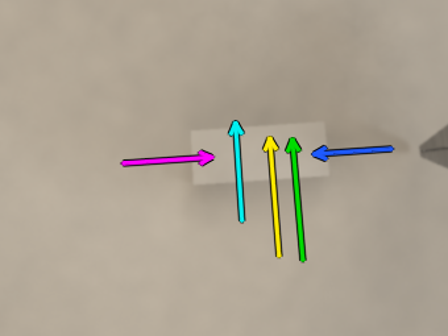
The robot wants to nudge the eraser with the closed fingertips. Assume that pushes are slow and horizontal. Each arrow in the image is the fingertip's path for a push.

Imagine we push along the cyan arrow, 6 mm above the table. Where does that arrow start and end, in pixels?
From (242, 220) to (235, 123)

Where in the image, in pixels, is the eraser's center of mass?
(258, 153)

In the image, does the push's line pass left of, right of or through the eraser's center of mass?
Left of it

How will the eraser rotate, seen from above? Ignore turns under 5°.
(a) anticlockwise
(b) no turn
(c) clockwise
c
